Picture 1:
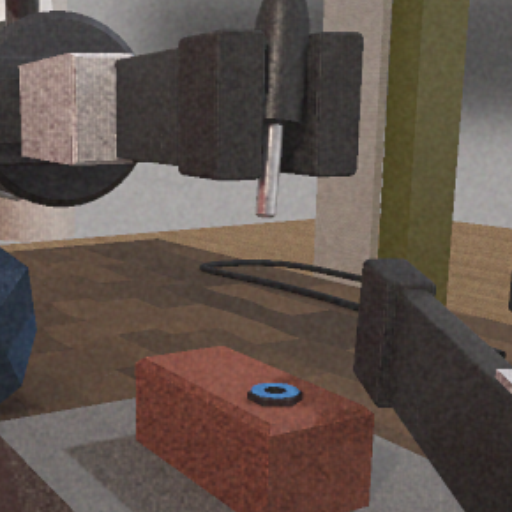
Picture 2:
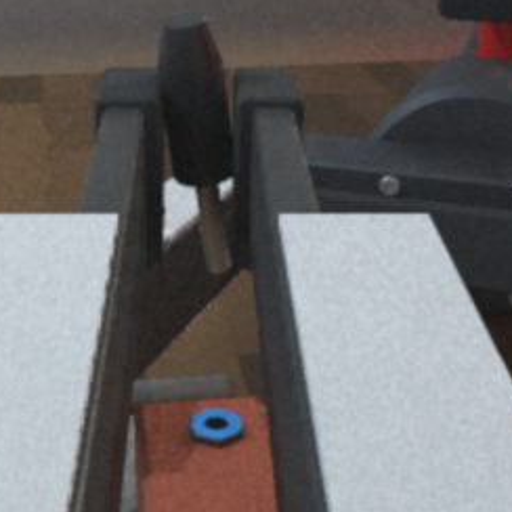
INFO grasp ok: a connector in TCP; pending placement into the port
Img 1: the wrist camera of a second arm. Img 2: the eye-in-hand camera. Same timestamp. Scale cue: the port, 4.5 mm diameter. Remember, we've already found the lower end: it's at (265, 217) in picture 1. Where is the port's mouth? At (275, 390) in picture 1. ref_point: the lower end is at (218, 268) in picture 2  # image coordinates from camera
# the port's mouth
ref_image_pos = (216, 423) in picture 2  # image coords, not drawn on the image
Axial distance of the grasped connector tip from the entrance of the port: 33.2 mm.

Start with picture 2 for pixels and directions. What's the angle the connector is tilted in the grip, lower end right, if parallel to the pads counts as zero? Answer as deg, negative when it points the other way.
7
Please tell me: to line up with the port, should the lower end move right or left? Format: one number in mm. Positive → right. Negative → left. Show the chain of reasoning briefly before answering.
Lower end at (218, 268), port at (216, 423)
Gap along the axis ≈ 33.2 mm
Pushed straight in, it lands at (217, 440)
Its miss has a component of 1.7 px right
Scale that way ≈ 5.62 px/mm
Offset = 1.7 / 5.62 = 0.3 mm
So: -0.3
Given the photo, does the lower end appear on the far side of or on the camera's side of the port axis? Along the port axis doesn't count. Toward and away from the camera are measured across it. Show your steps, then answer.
Picture 2: lower end at (218, 268), port at (216, 423)
Picture 1: lower end at (265, 217), port at (275, 390)
Let g be the gap along the axis, d the offset away from picture 2's camera, and s the offset to the right in picture 2
s ≈ 0.3 mm
In picture 2 it looks 24.9 mm out along the axis: 0.84 g + 0.54 d = 24.9
In picture 1 it looks 33.0 mm out along the axis: 0.95 g - 0.27 d - 0.15 s = 33.0
Solving: g = 33.2 mm, d = -5.5 mm
So: camera's side
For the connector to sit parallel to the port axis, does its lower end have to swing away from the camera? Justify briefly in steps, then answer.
If it were straight, the connector would be seen about 65° from end-on
It's seen about 59° from end-on
Its top leans 65 - 59 = 6° towards the camera, so its lower end points away from the camera
So: no
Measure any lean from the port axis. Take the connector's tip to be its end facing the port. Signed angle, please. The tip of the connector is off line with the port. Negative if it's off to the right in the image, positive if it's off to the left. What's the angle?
-7°
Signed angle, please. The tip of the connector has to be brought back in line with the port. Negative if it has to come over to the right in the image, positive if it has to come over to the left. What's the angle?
7°
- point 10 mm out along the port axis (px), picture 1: (276, 340)
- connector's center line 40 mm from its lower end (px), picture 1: (284, 4)
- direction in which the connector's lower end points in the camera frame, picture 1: [-0.08, 0.99, 0.09]
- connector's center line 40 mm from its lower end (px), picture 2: (186, 43)
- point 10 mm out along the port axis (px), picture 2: (216, 374)
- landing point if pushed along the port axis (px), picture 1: (260, 382)
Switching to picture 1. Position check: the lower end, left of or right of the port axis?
left
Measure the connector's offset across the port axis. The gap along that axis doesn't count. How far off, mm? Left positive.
2.9 mm
